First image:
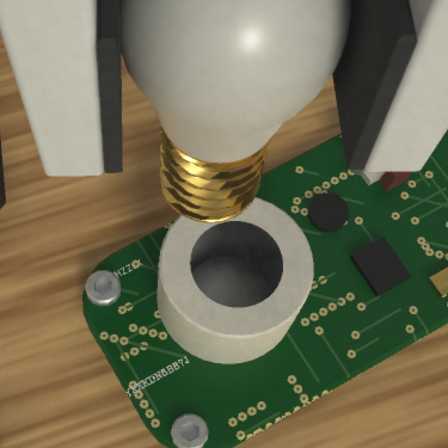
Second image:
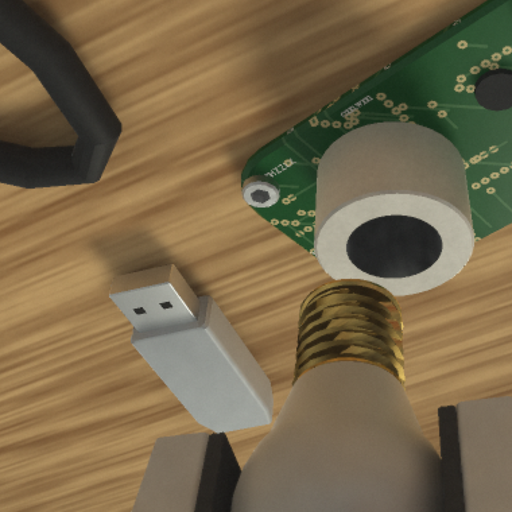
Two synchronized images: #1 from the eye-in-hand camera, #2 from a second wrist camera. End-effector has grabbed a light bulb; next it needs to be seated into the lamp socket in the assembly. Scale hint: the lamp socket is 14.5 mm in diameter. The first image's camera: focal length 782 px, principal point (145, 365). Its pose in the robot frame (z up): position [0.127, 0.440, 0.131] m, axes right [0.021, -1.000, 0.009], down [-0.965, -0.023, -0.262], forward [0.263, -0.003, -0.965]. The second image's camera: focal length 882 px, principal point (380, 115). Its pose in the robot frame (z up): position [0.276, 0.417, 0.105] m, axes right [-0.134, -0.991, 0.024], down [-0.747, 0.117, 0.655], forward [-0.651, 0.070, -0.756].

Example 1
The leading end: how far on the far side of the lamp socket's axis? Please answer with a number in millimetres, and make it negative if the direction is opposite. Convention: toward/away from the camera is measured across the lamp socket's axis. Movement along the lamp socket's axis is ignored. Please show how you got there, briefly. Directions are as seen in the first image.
The first image: leading end at (208, 182), lamp socket at (236, 263)
The second image: leading end at (351, 312), lamp socket at (394, 247)
Let g be the gap along the axis, d the offset away from the first image's camera, and s the offset to the right in the first image
s ≈ -6.7 mm
In the first image it looks 9.5 mm out along the axis: 0.4 g + 0.91 d + 0.06 s = 9.5
In the second image it looks 8.3 mm out along the axis: 0.76 g - 0.64 d + 0.08 s = 8.3
Solving: g = 15.2 mm, d = 4.2 mm
So: 4.2
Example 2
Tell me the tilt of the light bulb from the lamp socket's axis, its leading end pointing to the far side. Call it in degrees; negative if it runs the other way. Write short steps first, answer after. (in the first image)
If it were straight, the light bulb would be seen about 29° from end-on
It's seen about 35° from end-on
Its tail end leans 35 - 29 = 6° to the far side, so its leading end points to the near side
So: -6
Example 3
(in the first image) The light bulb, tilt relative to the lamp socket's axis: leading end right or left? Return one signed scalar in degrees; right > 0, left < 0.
2
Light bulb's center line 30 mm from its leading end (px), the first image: (232, 10)
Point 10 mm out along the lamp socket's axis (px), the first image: (245, 236)
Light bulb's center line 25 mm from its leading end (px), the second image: (345, 482)
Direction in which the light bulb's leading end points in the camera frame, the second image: [0.00, -0.56, 0.83]
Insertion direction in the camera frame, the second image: [-0.02, -0.65, 0.76]
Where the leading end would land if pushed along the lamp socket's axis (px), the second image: (351, 227)
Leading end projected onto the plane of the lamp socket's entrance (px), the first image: (200, 229)
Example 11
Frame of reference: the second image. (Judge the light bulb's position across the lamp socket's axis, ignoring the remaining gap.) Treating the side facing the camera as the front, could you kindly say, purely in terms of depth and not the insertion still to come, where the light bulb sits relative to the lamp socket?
In front of it
